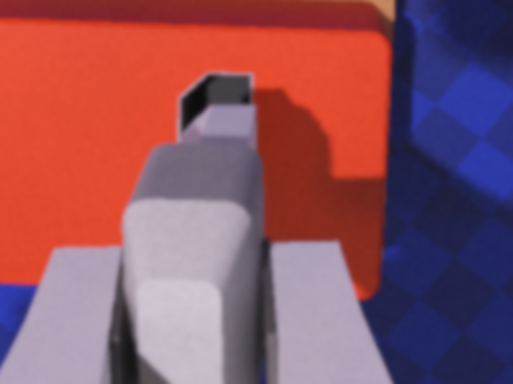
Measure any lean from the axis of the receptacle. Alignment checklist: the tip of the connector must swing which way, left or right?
left

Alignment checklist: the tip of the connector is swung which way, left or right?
right

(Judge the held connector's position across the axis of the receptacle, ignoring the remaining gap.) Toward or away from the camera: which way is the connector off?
Toward the camera

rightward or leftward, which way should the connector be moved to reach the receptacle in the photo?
leftward

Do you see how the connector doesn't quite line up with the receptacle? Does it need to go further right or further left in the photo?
It needs to go further left.

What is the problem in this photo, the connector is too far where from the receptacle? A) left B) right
B

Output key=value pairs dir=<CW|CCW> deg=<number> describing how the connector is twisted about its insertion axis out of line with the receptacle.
dir=CCW deg=2.2

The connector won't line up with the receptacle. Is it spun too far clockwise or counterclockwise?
It's spun 2.2° too far counterclockwise.

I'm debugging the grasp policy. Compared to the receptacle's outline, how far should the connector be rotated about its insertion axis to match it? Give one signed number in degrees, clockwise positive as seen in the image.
2.2°
